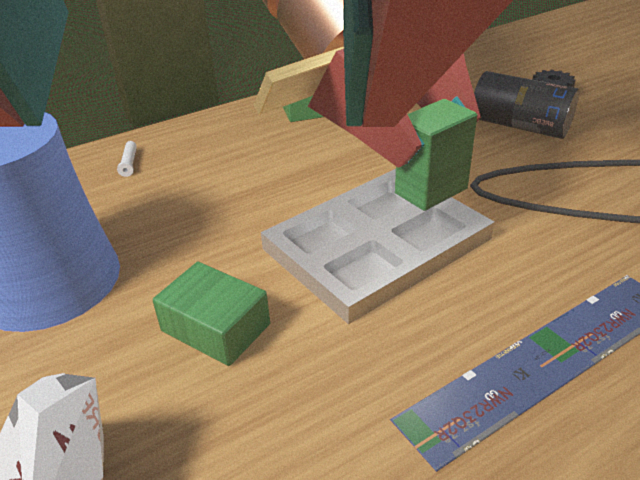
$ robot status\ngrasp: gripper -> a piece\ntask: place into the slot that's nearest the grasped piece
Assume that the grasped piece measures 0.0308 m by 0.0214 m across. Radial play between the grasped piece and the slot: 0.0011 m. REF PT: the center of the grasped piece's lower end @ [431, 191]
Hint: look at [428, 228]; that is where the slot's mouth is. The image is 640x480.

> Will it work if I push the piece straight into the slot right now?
Yes. It's lined up and straight, so slide it straight in.
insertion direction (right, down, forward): [0.05, 0.79, 0.61]
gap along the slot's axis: 23 mm
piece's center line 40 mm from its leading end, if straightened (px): [437, 118]
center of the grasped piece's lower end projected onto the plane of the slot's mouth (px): [427, 227]
